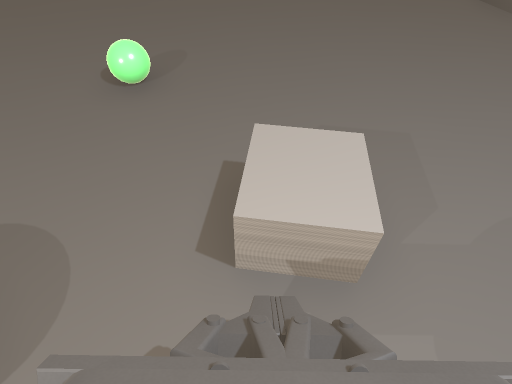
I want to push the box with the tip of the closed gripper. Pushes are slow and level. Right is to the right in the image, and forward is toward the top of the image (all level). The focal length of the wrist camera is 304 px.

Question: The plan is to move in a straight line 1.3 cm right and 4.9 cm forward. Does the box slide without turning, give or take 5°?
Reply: Yes.
